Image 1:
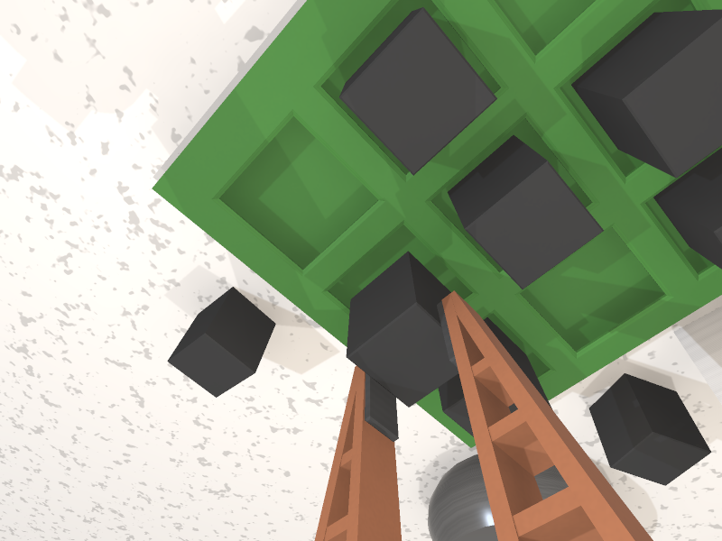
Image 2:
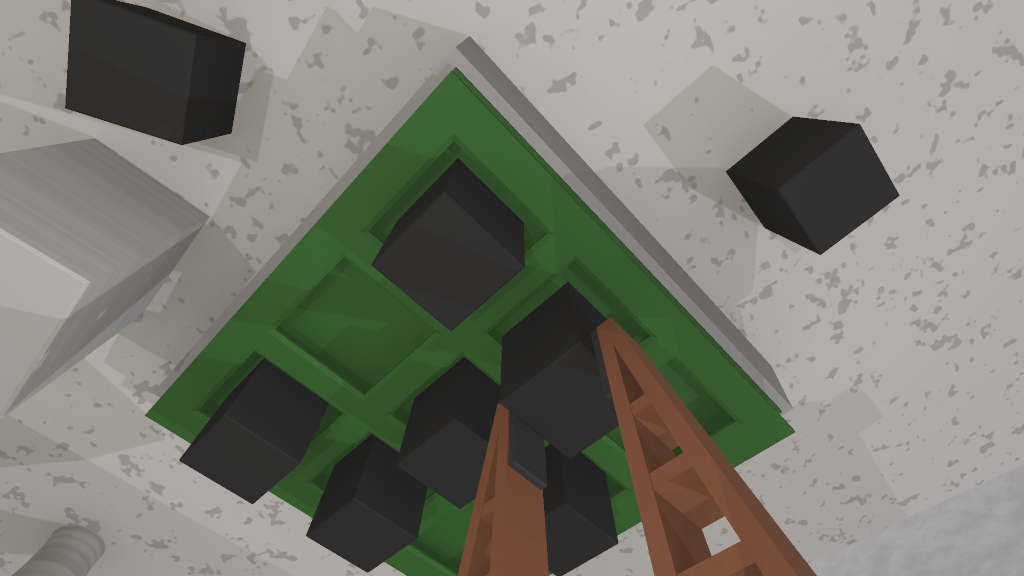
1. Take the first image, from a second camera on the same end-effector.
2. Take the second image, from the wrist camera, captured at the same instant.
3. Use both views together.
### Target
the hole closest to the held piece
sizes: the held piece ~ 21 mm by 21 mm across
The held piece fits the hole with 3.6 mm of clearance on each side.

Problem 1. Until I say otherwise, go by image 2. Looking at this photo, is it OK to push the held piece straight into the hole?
Yes. It's lined up and straight, so slide it straight in.

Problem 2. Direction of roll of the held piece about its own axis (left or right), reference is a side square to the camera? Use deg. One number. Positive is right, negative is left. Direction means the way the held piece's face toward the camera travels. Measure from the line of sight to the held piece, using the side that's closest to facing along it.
-35

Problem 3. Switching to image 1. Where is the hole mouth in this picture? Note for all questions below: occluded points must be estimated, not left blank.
[400, 293]

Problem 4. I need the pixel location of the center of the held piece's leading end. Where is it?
[405, 299]

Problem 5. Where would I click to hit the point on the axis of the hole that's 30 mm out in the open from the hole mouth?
[408, 364]

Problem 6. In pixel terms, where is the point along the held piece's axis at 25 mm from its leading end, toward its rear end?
[412, 357]

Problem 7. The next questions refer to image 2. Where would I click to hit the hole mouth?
[568, 336]

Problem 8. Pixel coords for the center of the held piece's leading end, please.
[564, 336]

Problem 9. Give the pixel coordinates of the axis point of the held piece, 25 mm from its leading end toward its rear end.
[574, 403]

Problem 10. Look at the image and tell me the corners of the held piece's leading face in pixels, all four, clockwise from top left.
[502, 335], [567, 280], [626, 337], [560, 385]

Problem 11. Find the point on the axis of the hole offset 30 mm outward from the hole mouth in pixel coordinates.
[581, 419]

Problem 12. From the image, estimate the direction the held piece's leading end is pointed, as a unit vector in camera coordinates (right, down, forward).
[0.02, -0.47, 0.88]

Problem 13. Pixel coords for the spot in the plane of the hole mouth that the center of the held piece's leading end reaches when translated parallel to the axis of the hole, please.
[563, 332]

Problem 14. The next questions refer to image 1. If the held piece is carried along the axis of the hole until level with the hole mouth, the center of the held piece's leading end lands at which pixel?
[404, 296]

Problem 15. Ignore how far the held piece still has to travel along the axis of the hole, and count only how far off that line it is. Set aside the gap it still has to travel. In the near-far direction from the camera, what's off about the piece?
It's too far from the camera.

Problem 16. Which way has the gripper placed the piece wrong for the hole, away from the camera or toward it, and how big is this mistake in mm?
Away from the camera, 1.2 mm.
